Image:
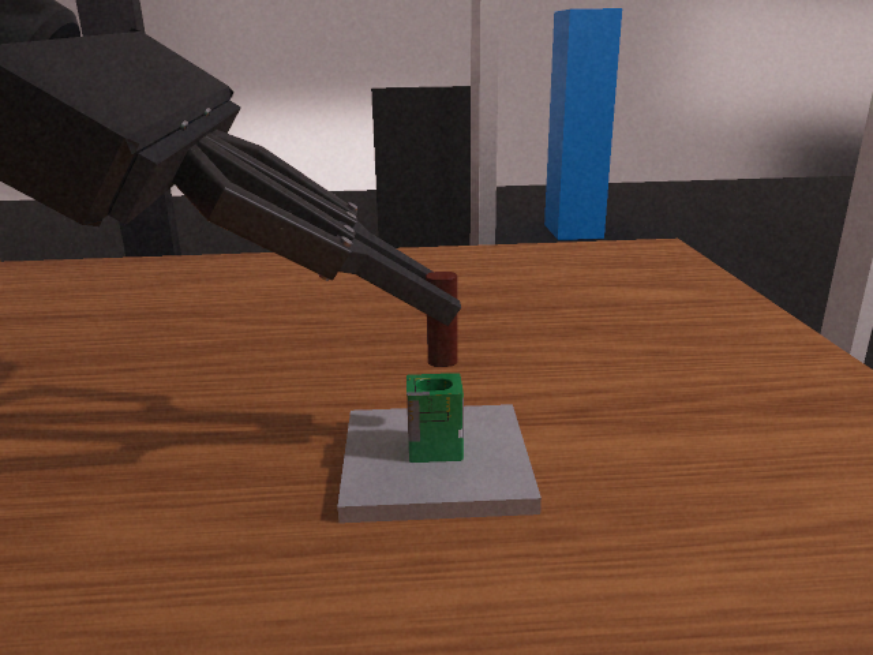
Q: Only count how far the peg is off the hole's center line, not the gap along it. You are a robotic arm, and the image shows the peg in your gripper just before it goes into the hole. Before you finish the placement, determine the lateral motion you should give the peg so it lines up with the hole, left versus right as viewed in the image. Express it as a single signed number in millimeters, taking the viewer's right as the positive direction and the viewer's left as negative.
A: -3.8 mm

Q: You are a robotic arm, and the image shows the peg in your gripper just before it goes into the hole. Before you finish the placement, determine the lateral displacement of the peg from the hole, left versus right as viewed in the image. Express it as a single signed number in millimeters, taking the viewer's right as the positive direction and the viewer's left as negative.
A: +3.8 mm

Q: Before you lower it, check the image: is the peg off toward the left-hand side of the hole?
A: No

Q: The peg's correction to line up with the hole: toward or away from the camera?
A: Toward

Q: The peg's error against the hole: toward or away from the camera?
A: Away

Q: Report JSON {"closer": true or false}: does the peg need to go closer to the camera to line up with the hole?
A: {"closer": true}
